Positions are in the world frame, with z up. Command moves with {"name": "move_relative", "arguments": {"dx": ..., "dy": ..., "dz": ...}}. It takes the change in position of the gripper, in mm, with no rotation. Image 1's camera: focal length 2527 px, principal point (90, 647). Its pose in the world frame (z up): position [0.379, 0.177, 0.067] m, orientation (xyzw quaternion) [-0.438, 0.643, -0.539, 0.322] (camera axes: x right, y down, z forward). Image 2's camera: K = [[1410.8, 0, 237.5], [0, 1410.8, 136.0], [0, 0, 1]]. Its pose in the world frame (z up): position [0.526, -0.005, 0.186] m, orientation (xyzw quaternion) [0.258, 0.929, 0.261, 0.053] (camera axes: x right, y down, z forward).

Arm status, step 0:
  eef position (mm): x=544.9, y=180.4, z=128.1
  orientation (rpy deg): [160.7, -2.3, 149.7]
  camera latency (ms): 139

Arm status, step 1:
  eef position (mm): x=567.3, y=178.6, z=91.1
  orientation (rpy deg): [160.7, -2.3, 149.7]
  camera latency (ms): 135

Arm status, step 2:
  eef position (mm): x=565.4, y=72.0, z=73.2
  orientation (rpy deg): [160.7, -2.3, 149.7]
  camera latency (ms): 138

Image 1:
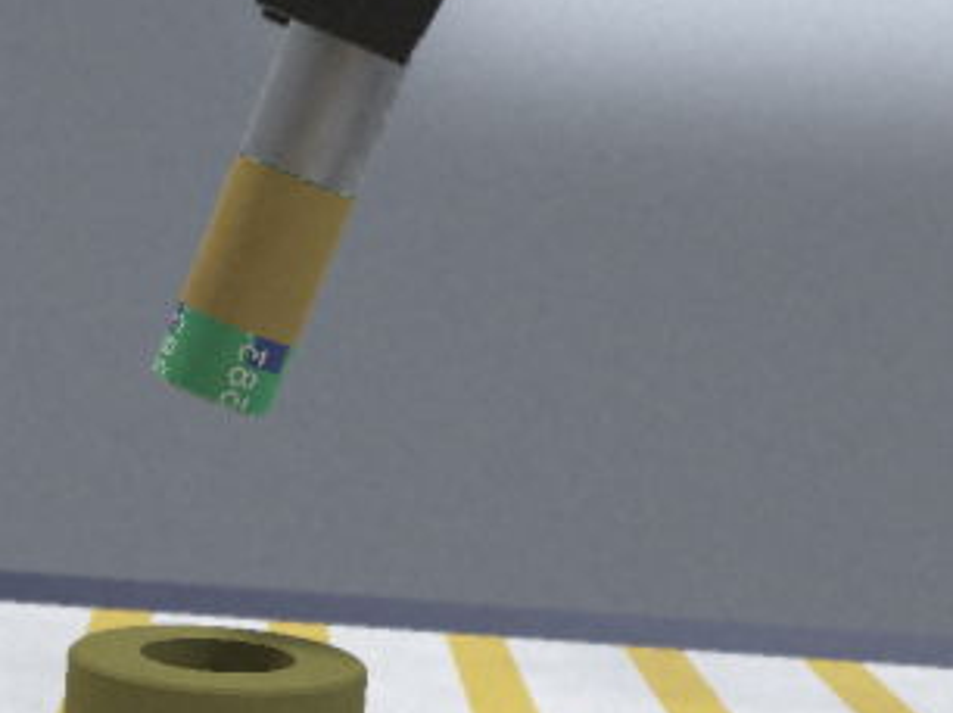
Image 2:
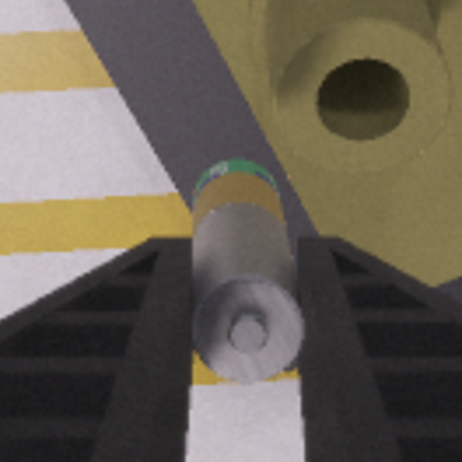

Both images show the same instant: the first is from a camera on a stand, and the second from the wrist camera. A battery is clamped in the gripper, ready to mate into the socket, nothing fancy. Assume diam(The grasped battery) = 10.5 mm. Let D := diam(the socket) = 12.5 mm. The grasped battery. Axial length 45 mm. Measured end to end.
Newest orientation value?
[160.7, -2.3, 149.7]
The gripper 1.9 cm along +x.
{"name": "move_relative", "arguments": {"dx": 19.0, "dy": 0.0, "dz": 0.0}}
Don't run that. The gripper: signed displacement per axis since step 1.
x=-1.9, y=-106.6, z=-17.9
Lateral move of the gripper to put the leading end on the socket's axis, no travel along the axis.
{"name": "move_relative", "arguments": {"dx": -16.5, "dy": 6.2, "dz": 0.0}}
